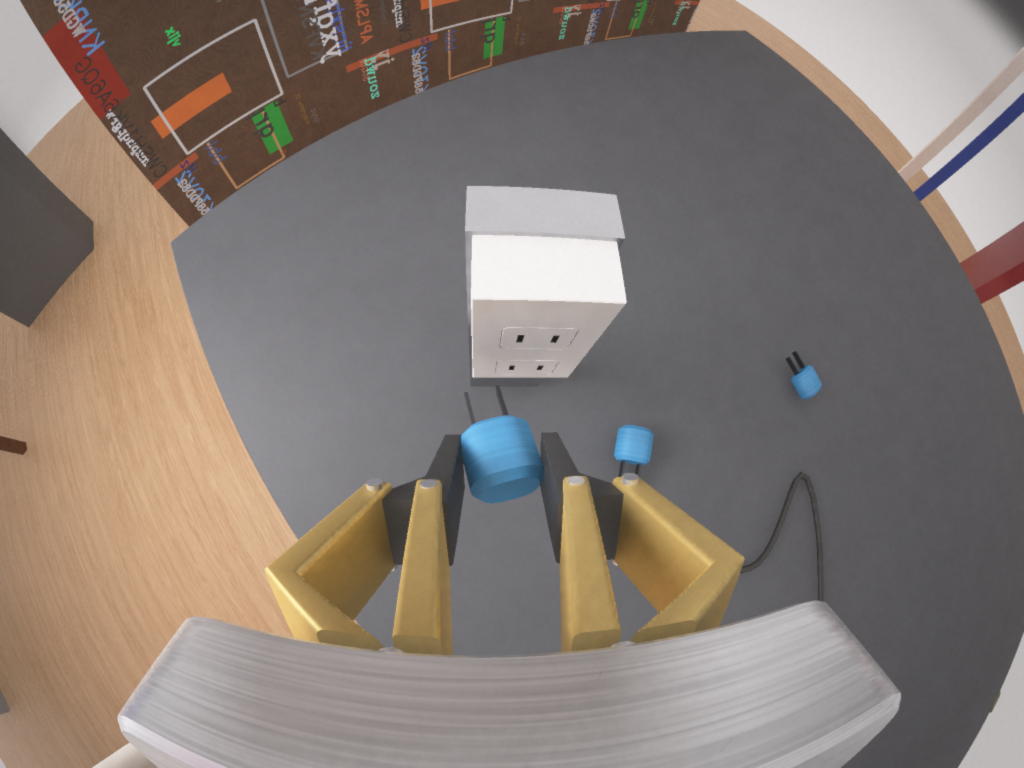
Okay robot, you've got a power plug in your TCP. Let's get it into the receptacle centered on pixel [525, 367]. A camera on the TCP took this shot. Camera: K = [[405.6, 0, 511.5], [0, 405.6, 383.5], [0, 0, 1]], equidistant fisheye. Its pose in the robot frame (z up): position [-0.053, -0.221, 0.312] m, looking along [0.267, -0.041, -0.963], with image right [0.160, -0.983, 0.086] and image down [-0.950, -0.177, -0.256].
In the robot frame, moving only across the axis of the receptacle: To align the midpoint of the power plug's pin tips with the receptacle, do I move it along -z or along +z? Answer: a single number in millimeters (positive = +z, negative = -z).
-13

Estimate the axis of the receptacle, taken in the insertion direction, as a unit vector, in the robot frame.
[0.98, 0.19, 0.00]

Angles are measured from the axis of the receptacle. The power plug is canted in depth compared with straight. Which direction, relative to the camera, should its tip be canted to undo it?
Toward the camera

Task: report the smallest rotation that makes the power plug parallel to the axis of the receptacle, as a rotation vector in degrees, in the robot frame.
[5, -24, -12]

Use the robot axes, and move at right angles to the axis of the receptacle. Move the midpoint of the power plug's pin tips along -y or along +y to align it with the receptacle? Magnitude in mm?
-y, 19 mm

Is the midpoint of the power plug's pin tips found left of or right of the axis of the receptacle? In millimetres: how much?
left, 19 mm

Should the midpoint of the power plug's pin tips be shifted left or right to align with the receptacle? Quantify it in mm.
right, 19 mm

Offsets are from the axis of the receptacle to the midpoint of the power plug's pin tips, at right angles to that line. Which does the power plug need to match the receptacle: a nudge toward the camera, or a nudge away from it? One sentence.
It needs a nudge away from the camera.

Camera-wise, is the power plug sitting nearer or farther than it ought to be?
nearer

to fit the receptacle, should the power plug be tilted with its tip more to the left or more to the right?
right

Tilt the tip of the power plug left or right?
Right
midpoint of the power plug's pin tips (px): (482, 392)
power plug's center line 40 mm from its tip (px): (507, 480)
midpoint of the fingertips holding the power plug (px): (501, 461)
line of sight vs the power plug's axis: 53°
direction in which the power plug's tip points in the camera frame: [-0.26, -0.76, 0.60]
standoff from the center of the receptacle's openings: 14 mm
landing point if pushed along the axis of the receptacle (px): (481, 358)
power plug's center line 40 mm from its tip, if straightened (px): (483, 493)
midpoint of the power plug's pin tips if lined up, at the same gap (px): (527, 399)
